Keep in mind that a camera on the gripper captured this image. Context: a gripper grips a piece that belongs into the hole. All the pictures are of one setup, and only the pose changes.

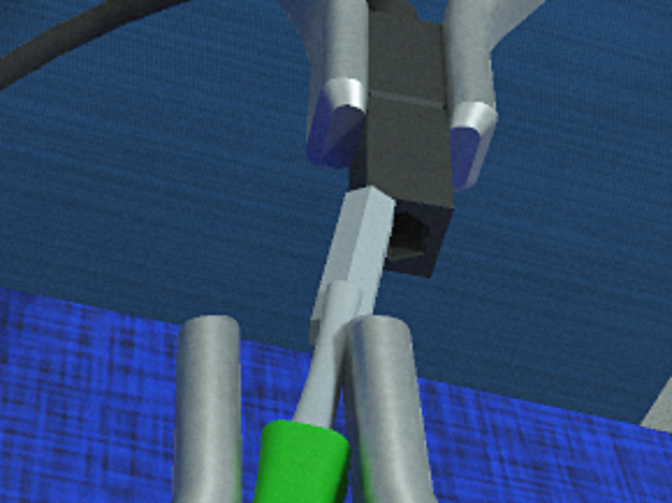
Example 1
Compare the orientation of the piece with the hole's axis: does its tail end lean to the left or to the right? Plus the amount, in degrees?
left, 9°
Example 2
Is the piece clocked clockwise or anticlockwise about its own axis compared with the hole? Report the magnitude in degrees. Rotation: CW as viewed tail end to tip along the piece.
anticlockwise, 9°
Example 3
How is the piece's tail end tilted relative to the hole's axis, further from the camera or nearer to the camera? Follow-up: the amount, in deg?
nearer, 2°
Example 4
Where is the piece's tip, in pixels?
x=369, y=206
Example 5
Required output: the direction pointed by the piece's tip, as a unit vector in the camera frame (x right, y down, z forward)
[0.24, -0.51, 0.83]
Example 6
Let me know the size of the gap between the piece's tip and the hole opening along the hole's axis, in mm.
2 mm

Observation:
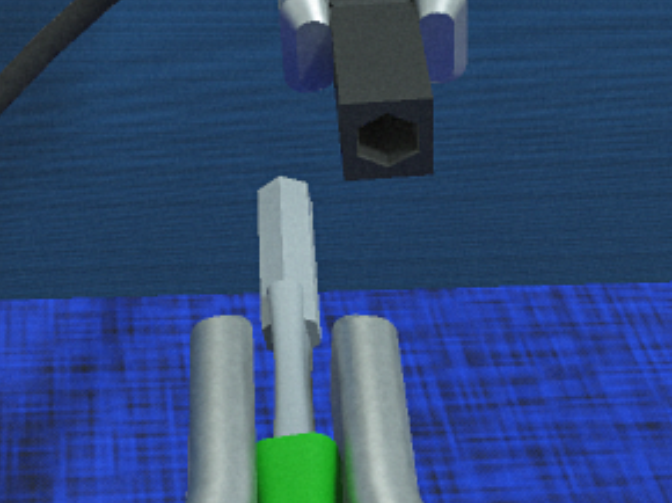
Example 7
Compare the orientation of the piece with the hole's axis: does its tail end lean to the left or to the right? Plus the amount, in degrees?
0°
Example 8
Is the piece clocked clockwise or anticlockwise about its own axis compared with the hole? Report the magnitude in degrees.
anticlockwise, 7°
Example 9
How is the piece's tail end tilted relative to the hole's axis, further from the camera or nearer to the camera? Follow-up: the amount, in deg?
0°
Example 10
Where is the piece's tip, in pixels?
x=284, y=195
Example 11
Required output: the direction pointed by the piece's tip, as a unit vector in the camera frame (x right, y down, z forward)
[-0.01, -0.56, 0.83]
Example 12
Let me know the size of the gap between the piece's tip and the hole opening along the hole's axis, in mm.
2 mm

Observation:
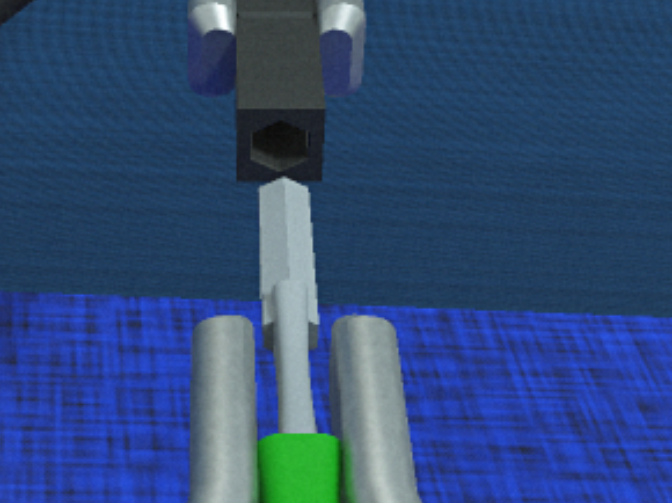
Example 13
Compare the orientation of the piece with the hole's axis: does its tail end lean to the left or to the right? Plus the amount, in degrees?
0°
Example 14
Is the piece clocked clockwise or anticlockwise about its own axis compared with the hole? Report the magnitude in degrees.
0°
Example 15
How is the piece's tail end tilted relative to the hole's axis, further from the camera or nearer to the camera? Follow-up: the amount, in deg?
0°
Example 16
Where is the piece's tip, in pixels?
x=283, y=197
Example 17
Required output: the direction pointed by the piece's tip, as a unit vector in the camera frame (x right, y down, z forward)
[-0.01, -0.55, 0.83]
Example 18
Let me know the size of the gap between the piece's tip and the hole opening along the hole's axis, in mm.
8 mm

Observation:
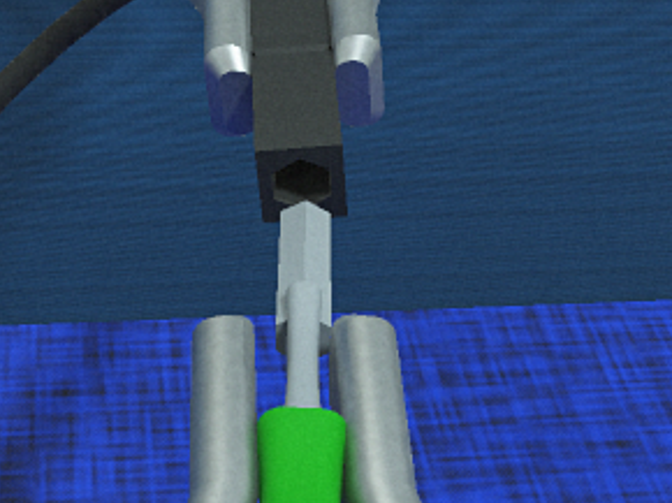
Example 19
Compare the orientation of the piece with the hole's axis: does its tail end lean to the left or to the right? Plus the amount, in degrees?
left, 3°
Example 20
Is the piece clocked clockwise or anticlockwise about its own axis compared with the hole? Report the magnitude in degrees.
clockwise, 6°
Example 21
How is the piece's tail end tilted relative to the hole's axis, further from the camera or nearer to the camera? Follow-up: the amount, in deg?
nearer, 9°
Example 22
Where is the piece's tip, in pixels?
x=305, y=223
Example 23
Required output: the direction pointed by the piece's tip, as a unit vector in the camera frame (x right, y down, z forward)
[0.05, -0.41, 0.91]
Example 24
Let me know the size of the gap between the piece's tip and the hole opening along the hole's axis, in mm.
6 mm

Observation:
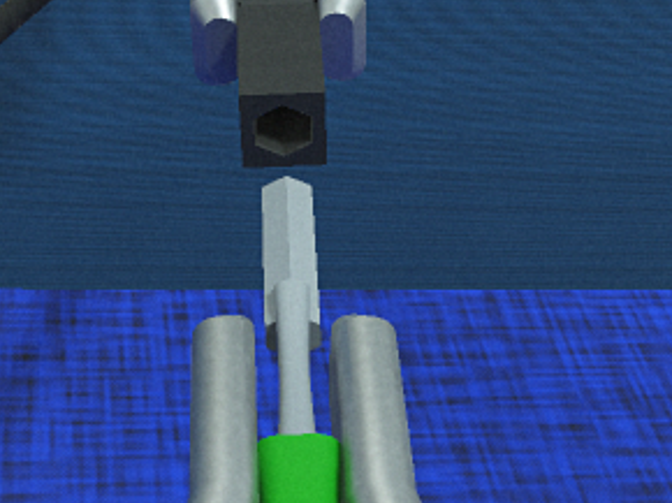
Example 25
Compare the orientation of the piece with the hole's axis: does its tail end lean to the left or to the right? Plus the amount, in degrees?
0°
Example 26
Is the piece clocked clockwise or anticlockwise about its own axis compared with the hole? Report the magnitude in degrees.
0°
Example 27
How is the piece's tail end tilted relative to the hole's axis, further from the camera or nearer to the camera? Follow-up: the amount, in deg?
0°
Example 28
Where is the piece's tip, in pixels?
x=287, y=196
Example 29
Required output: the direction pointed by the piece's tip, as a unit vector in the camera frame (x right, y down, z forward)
[0.00, -0.56, 0.83]
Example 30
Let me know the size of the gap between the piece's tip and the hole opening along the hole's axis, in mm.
10 mm

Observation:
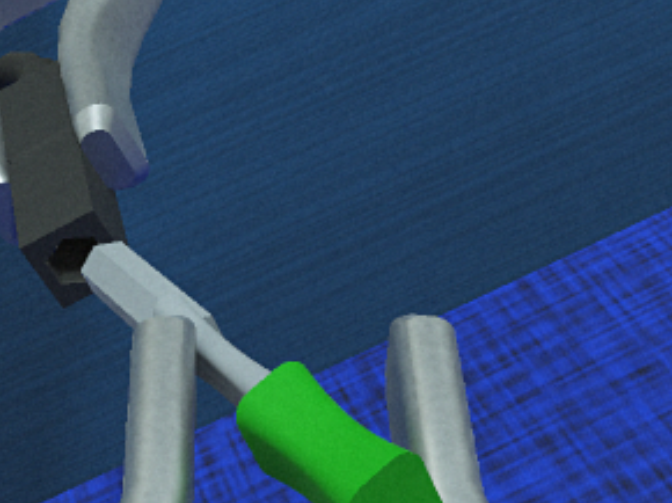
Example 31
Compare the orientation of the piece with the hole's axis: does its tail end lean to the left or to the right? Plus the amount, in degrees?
right, 20°
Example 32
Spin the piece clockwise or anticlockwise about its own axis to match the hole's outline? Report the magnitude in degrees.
anticlockwise, 4°
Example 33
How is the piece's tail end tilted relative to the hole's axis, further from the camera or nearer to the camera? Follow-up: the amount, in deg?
nearer, 9°
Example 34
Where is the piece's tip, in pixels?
x=105, y=265
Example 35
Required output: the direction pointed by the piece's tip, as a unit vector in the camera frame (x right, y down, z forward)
[-0.52, -0.22, 0.83]
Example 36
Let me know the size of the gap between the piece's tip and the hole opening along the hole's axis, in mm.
12 mm

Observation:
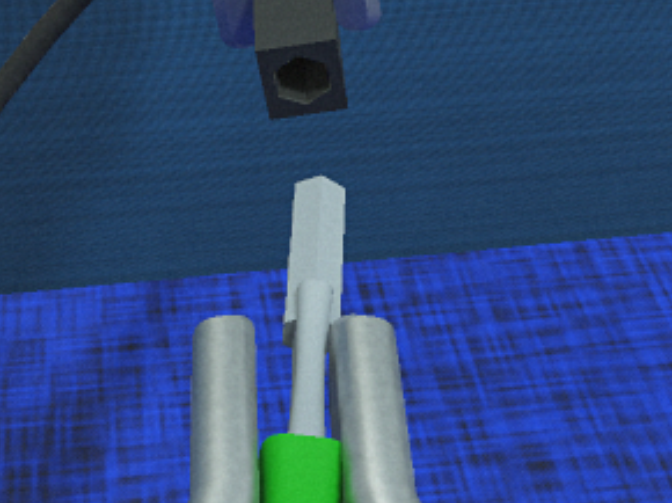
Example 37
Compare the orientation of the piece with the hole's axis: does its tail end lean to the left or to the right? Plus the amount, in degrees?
left, 6°
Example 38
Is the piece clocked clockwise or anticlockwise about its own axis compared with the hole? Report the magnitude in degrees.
clockwise, 14°
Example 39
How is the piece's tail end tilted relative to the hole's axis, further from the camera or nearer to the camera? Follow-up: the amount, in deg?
further, 1°
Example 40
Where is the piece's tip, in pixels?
x=319, y=195
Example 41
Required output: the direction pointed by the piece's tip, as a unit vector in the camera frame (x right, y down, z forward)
[0.09, -0.57, 0.82]
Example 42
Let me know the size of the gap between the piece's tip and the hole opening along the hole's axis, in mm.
20 mm

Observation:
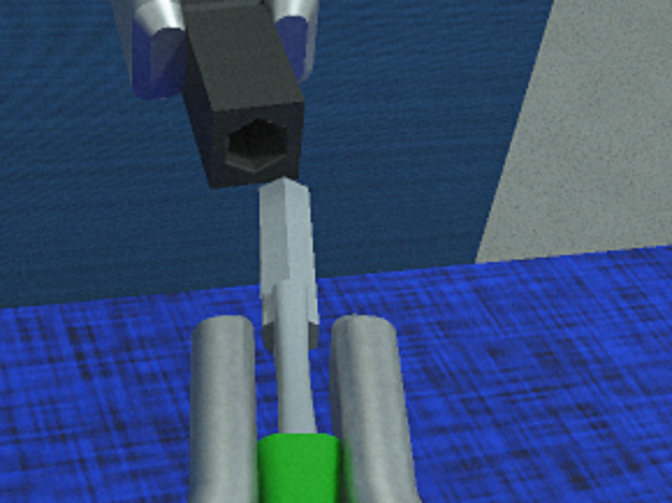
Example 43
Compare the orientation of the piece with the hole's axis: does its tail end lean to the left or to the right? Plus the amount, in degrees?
left, 11°
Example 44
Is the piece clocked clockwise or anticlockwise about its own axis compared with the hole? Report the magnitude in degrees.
anticlockwise, 2°
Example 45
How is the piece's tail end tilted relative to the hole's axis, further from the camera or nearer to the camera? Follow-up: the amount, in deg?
nearer, 4°
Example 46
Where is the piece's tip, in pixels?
x=283, y=197
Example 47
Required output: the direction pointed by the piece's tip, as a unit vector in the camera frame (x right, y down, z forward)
[-0.01, -0.55, 0.83]
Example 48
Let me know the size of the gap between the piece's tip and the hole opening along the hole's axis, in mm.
1 mm
